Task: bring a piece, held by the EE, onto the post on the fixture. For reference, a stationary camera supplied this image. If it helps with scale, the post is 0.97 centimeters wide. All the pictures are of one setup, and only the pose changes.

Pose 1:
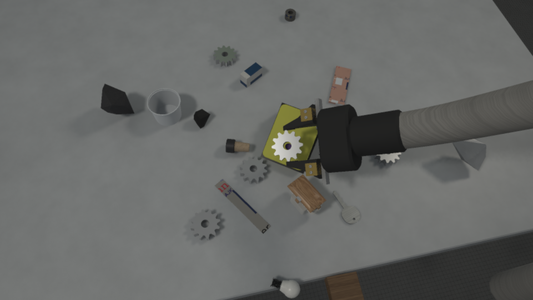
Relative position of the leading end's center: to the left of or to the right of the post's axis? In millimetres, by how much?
0.3 mm left

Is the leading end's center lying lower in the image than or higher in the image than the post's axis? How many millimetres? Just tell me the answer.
0.0 mm

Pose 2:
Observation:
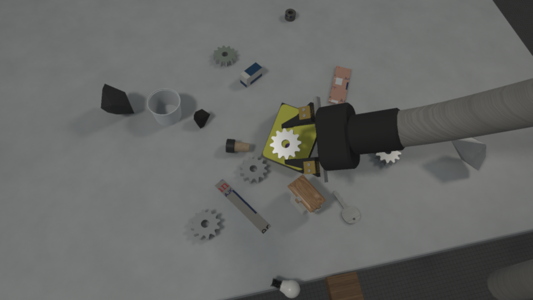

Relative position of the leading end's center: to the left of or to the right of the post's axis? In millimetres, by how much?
2.5 mm left

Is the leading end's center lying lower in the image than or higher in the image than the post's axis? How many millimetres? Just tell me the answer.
2.7 mm higher

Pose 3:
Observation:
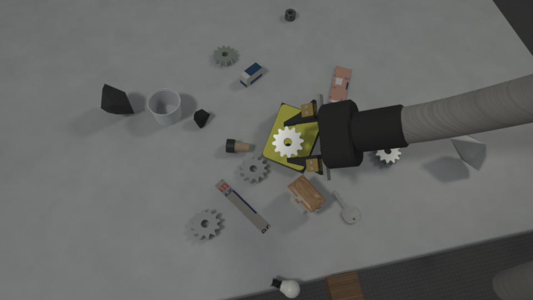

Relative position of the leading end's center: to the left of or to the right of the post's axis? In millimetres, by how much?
1.1 mm right

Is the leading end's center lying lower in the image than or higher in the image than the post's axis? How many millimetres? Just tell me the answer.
5.7 mm higher

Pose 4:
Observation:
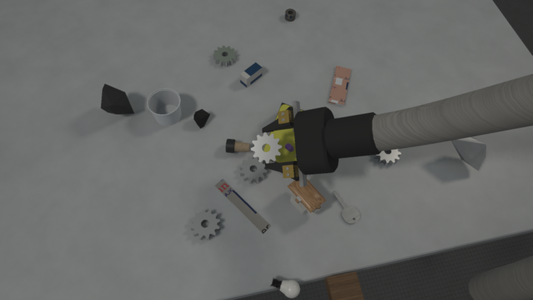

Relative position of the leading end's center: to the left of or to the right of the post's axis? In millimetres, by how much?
31.5 mm left

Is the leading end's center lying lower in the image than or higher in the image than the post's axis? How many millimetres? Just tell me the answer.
2.6 mm lower

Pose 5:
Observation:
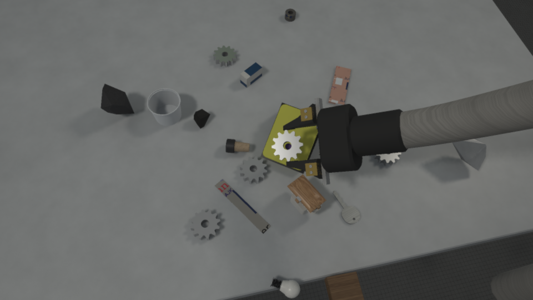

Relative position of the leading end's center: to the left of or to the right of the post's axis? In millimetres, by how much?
0.0 mm

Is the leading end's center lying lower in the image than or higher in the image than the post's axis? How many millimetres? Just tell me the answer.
0.0 mm

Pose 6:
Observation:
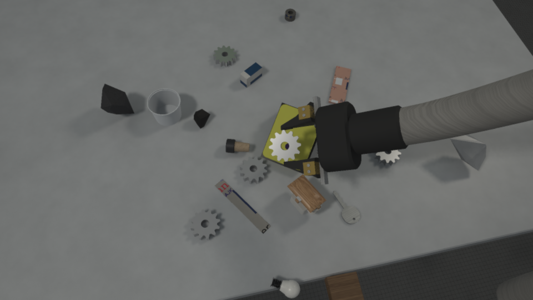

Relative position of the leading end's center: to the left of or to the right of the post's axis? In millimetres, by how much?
2.5 mm left

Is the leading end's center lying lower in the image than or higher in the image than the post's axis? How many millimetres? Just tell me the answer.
0.2 mm lower

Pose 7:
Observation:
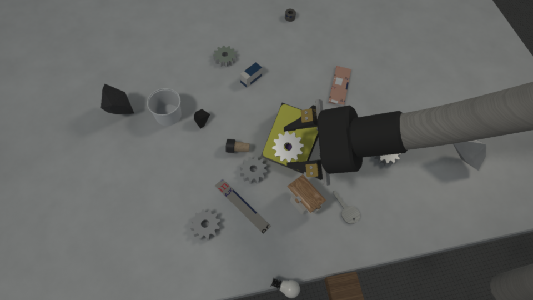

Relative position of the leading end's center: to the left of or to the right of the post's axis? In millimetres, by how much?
0.4 mm right

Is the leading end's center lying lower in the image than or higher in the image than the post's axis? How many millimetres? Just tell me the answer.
1.5 mm lower

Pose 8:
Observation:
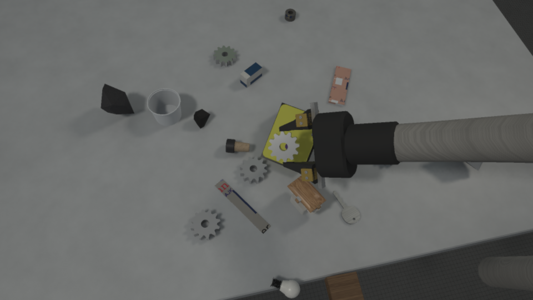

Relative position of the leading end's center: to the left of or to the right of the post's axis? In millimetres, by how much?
5.2 mm left

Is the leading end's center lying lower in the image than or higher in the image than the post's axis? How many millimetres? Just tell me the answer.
0.8 mm higher
